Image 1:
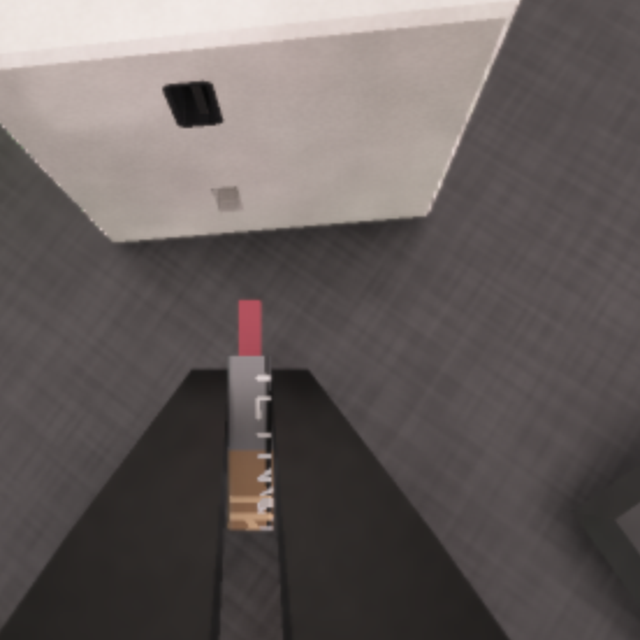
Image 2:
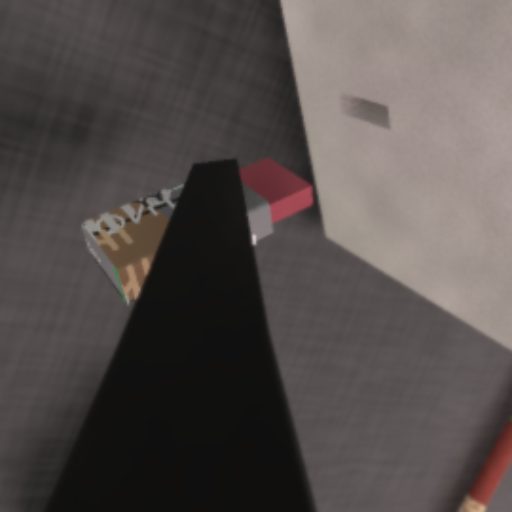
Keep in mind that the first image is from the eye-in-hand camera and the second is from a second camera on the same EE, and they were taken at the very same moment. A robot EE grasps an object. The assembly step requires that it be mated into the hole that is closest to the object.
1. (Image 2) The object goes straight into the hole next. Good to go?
No. Swing the object's tail end 2.9° down in the image, pivoting on its tip. Roll it 5.0° counterclockwise, as seen from its tail end. Shift the object 6 mm up in the image and 3 mm away from the camera. Then guide it straight in.
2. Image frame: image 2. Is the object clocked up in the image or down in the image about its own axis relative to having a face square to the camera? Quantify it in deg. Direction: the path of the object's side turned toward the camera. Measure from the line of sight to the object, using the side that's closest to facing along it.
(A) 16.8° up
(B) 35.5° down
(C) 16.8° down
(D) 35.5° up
B
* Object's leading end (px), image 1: (249, 306)
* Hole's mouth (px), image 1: (228, 200)
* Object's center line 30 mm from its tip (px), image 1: (250, 485)
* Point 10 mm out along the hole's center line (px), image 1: (231, 250)
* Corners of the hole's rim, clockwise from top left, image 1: (210, 188), (236, 186), (244, 210), (220, 212)
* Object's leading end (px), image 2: (290, 179)
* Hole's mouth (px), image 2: (363, 109)
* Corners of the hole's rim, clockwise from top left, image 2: (337, 91), (387, 106), (390, 130), (341, 113)
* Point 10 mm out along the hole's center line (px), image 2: (322, 129)
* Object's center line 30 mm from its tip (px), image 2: (138, 246)
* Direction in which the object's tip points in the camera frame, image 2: [0.86, -0.37, 0.36]
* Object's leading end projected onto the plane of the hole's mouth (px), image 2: (384, 131)
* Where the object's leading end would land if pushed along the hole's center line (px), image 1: (242, 189)
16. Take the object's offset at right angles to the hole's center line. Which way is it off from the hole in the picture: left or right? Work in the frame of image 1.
Right
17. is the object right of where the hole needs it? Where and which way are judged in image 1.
yes
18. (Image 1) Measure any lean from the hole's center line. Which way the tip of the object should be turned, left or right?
It should be turned to the left.
